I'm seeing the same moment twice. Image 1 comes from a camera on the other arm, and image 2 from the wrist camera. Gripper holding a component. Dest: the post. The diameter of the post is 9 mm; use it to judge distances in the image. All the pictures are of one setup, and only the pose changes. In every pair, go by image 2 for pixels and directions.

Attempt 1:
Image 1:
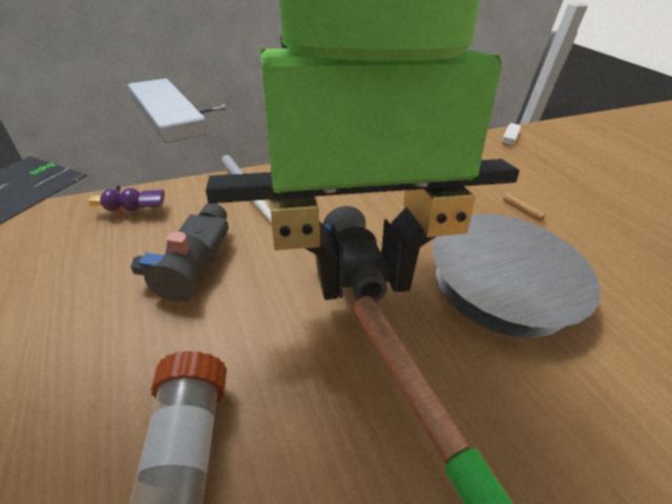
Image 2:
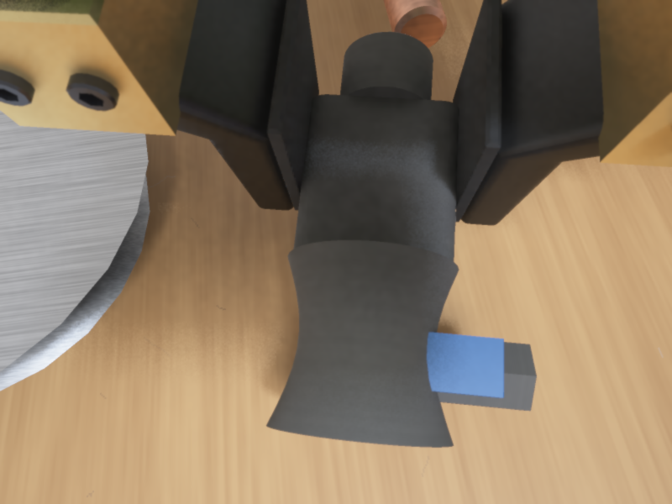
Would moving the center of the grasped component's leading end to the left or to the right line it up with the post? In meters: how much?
Right, 0.006 m

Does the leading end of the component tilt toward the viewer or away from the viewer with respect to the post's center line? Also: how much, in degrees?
Toward, 6 deg

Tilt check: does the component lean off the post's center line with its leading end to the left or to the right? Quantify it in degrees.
Right, 17 deg

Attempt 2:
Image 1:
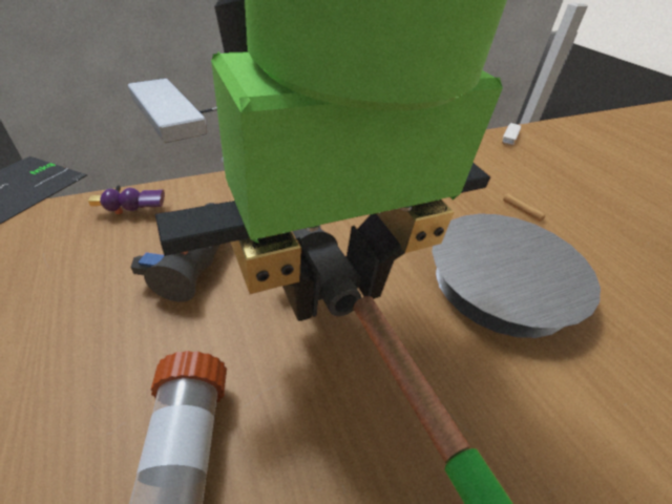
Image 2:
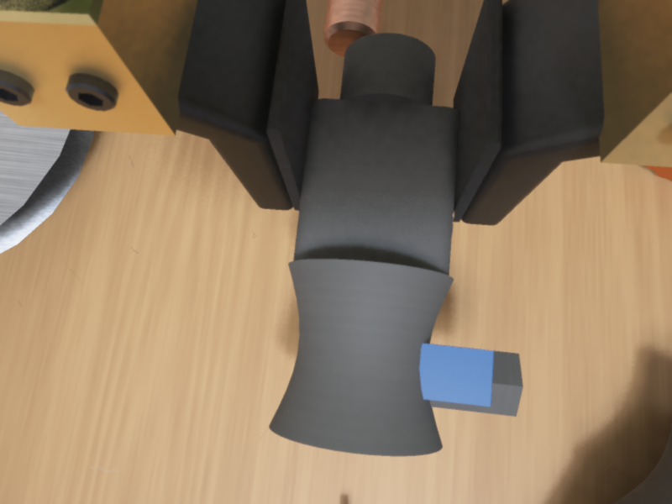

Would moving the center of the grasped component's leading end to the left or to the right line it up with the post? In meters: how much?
Left, 0.006 m

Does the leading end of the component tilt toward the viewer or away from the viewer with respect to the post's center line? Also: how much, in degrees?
Toward, 4 deg

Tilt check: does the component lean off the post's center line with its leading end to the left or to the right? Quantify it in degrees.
0 deg

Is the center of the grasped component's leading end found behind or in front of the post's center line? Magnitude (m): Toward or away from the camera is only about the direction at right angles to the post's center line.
0.000 m

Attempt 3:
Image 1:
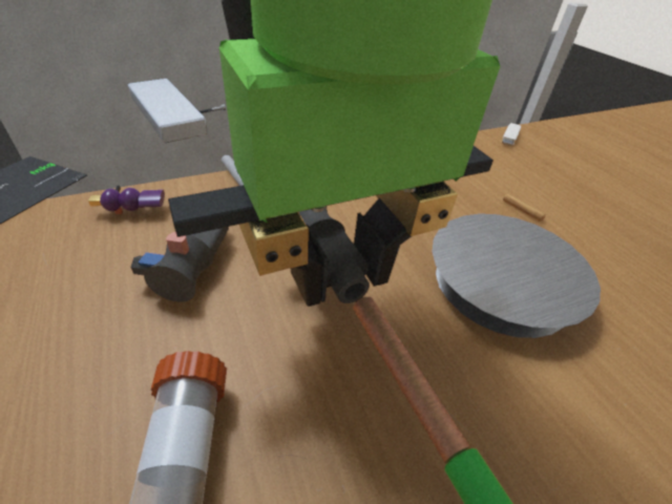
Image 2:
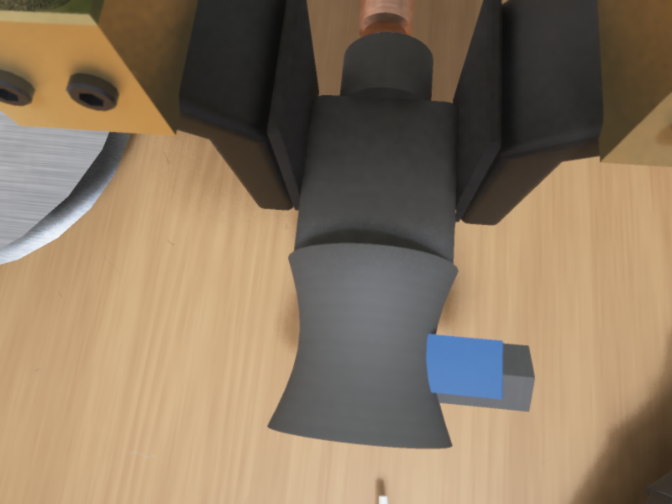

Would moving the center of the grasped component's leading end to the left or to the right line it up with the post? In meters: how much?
Left, 0.001 m

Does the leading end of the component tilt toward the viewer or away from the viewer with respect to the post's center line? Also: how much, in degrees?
0 deg

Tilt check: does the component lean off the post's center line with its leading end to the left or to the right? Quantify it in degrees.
0 deg

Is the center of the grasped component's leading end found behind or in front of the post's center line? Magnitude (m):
In front, 0.001 m

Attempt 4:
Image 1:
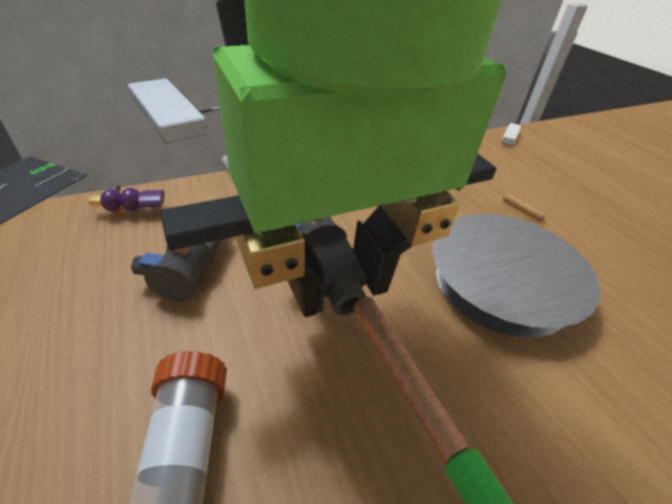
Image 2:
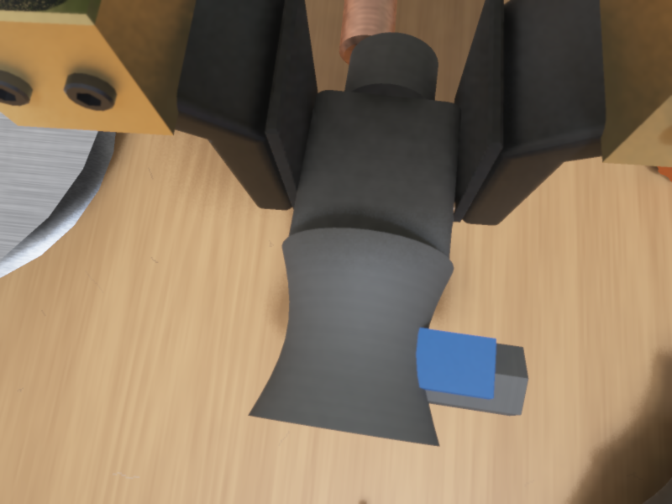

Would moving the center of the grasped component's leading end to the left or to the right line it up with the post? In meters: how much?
Left, 0.005 m

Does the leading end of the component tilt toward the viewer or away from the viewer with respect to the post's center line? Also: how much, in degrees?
Away, 5 deg

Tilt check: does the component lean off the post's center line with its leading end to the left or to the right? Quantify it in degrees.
Right, 3 deg

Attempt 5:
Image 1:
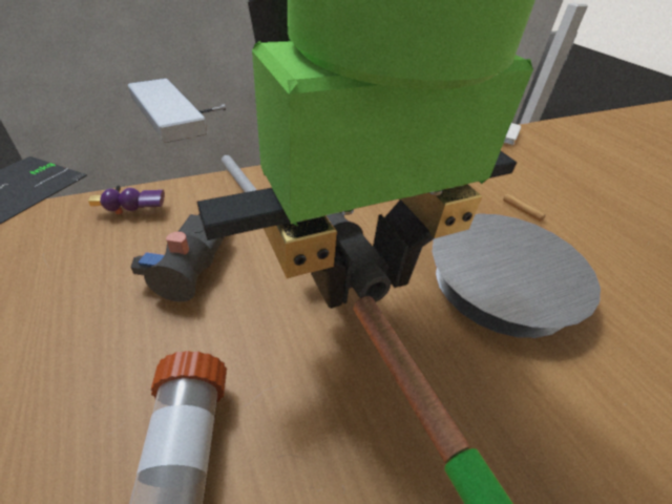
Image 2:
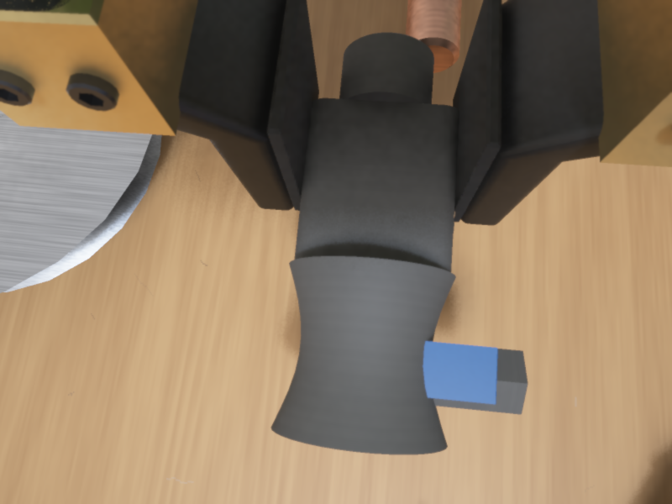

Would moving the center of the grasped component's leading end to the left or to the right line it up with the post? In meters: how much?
Right, 0.007 m

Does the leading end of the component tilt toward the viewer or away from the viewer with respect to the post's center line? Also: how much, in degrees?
Toward, 4 deg

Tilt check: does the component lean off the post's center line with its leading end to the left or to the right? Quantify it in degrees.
0 deg

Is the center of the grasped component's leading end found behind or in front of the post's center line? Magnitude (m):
In front, 0.003 m
